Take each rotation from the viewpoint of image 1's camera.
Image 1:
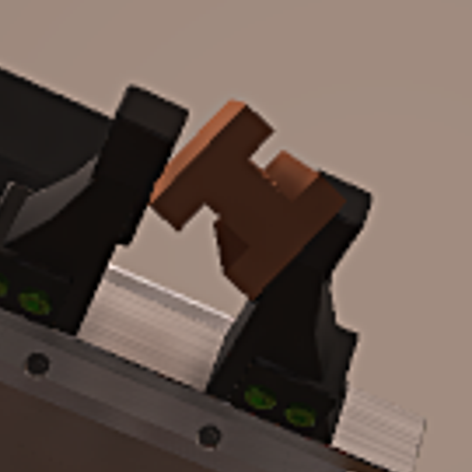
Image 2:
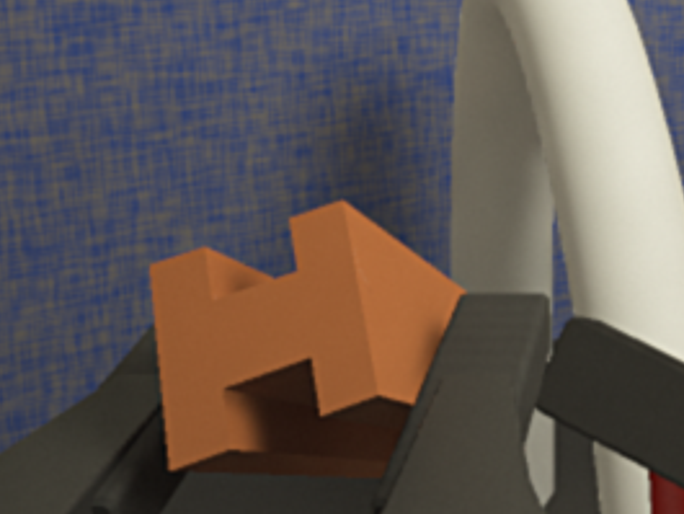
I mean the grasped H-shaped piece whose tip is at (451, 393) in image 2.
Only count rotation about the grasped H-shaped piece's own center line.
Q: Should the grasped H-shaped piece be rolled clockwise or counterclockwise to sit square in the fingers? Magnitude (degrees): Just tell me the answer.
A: Counterclockwise, 19 deg
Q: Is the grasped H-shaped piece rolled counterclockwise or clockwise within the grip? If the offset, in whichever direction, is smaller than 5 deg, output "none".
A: Clockwise
